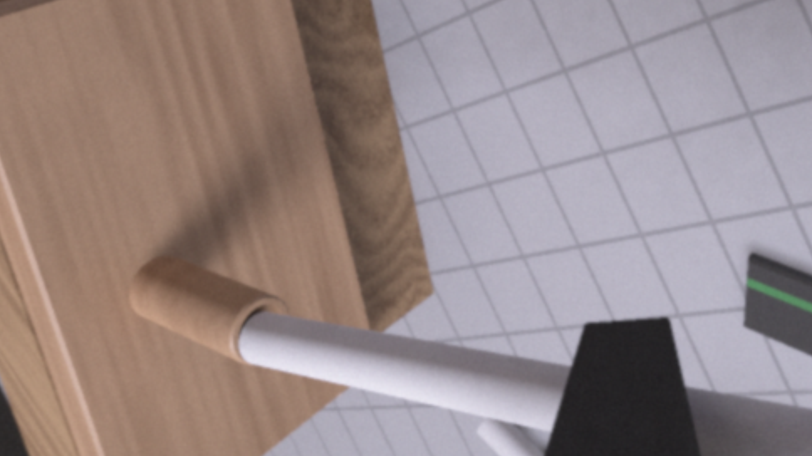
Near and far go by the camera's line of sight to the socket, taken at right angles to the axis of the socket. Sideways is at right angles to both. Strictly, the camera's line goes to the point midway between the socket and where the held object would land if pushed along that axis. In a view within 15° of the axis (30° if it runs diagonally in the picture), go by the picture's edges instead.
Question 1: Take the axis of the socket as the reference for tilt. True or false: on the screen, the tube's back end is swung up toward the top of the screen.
True
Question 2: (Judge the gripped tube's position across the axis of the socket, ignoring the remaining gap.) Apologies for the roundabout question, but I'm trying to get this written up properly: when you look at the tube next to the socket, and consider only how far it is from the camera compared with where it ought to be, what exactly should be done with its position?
Move it farther from the camera
